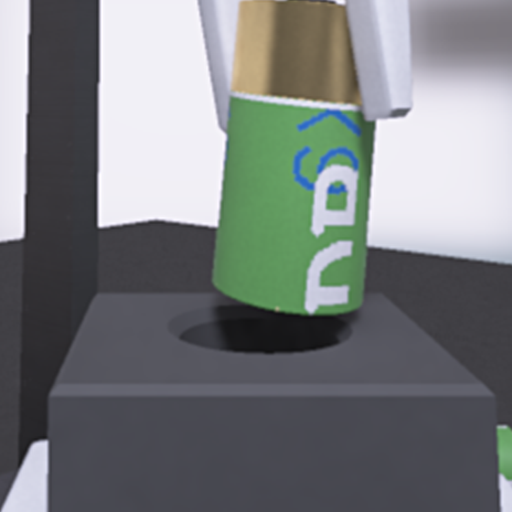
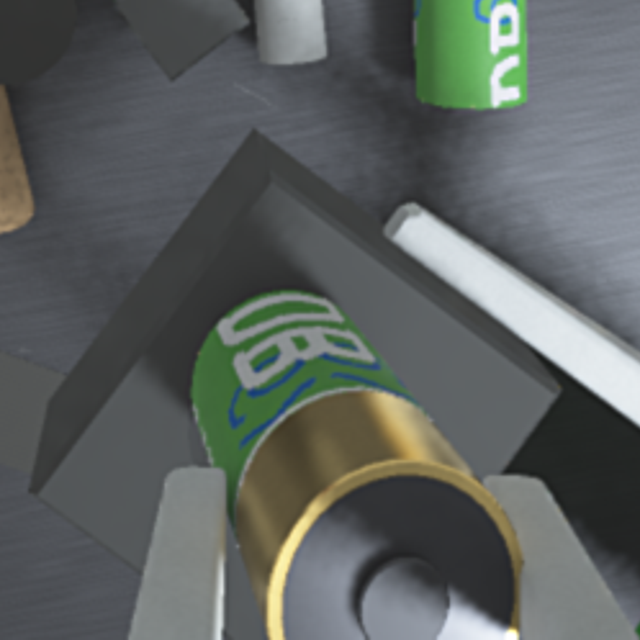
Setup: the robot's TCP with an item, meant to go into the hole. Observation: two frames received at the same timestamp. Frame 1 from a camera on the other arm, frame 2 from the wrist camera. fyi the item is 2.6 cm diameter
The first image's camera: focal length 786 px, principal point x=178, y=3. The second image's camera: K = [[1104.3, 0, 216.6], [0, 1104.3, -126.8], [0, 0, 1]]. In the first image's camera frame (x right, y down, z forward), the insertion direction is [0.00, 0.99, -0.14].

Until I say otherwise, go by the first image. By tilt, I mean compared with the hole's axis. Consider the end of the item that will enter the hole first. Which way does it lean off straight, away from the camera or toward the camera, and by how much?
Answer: Away from the camera, 3.6°

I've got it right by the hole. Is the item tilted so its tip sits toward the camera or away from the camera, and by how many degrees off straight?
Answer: Tip away from the camera, 3.6°

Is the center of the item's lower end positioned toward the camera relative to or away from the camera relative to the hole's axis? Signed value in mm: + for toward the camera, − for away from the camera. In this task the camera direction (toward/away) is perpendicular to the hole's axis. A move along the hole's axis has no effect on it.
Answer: -7

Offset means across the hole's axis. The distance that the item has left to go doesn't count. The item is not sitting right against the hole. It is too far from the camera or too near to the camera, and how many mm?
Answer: Too far from the camera, by 7 mm.

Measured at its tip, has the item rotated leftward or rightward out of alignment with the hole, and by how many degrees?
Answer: Leftward, 6.0°

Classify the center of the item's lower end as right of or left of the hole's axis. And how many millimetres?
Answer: right, 5 mm

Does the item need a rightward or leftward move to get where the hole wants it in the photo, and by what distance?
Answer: Leftward, 5 mm
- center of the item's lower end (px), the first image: x=286, y=290
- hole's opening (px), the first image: x=258, y=326
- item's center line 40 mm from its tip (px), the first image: x=306, y=62
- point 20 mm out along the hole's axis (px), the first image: x=257, y=202
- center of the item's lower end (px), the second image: x=282, y=383
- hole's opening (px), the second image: x=293, y=429
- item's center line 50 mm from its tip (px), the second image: x=400, y=600
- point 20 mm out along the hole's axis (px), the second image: x=312, y=507
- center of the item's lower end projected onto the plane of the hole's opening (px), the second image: x=279, y=370
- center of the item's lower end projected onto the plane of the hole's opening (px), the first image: x=286, y=316
